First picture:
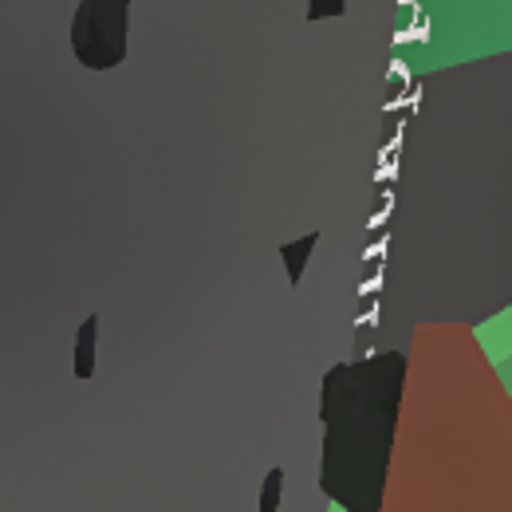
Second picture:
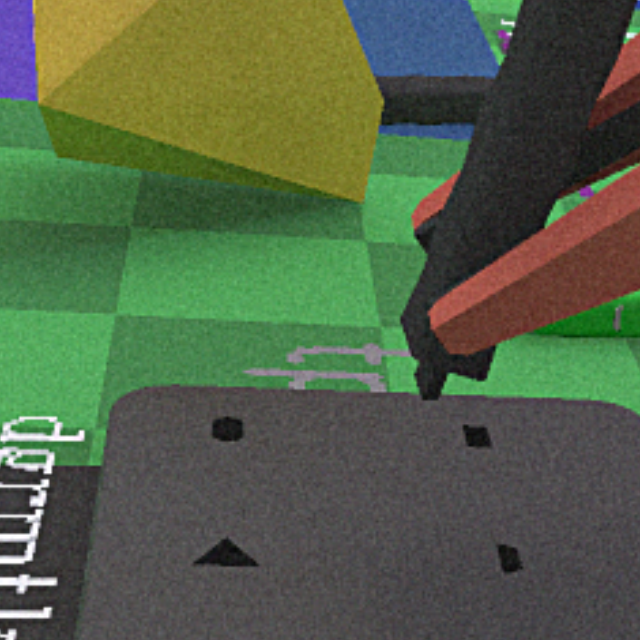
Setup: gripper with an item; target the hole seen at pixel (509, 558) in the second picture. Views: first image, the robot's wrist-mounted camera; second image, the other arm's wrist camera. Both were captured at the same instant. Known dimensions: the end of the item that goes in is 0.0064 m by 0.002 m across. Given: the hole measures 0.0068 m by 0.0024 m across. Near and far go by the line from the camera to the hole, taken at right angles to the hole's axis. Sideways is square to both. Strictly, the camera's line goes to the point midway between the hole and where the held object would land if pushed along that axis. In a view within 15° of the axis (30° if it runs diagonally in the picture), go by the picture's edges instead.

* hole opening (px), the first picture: (85, 348)
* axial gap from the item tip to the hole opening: 20.9 mm

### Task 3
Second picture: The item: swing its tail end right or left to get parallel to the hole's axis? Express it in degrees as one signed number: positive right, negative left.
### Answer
-16

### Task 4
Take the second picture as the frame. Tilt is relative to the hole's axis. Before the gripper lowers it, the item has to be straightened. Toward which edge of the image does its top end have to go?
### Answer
Left
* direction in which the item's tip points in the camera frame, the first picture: [-0.60, -0.27, 0.75]
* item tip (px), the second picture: (426, 389)
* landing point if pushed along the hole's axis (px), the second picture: (413, 559)
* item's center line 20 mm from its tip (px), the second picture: (493, 220)
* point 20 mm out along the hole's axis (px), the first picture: (241, 440)

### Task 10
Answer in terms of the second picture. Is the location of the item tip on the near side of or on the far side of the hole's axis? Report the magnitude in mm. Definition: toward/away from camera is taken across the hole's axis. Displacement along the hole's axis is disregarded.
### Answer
2.0 mm to the near side

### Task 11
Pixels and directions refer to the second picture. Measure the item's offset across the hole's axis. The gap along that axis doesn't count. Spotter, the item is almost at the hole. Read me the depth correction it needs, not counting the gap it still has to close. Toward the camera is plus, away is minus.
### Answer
-2.0 mm
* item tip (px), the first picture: (329, 393)
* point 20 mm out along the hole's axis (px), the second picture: (526, 399)

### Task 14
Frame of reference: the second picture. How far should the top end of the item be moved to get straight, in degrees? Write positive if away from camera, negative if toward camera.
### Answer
-3°

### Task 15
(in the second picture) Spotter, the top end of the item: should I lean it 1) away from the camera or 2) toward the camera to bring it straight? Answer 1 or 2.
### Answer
2
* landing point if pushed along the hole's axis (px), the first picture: (170, 308)

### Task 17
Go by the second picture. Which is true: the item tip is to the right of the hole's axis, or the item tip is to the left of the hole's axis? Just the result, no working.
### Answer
left

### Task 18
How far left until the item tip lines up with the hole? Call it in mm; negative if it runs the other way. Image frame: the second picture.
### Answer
-10.8

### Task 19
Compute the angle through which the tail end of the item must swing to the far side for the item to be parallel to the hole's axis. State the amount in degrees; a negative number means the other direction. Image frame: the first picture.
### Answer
12
